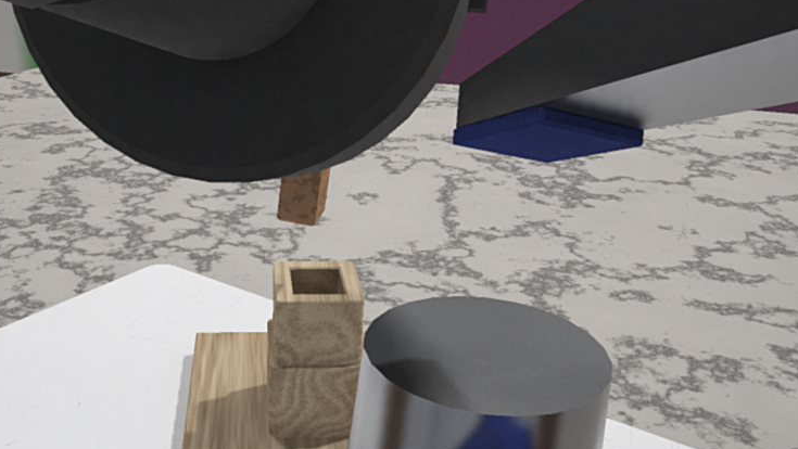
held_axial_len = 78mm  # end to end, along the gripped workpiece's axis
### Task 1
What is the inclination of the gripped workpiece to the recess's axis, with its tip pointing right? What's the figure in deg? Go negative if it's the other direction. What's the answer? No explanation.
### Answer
-6
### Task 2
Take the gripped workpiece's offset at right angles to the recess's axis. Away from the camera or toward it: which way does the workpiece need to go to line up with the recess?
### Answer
away
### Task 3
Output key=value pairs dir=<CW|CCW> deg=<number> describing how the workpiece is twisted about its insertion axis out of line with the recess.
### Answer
dir=CW deg=16
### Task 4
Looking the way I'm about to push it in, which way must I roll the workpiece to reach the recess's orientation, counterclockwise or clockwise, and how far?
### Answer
Counterclockwise, 16°.
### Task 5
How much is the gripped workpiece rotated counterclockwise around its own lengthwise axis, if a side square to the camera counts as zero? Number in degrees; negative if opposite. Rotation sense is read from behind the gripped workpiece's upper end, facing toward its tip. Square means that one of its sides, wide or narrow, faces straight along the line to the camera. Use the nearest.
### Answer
-10
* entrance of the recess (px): [316, 280]
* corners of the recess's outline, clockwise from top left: [289, 267], [338, 267], [345, 293], [292, 293]
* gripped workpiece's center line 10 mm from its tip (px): [304, 185]
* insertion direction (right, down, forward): [-0.02, 0.90, 0.44]
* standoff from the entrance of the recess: 23.2 mm
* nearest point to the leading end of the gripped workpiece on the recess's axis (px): [318, 212]
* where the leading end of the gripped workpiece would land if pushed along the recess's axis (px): [299, 285]
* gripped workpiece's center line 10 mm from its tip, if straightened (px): [301, 185]
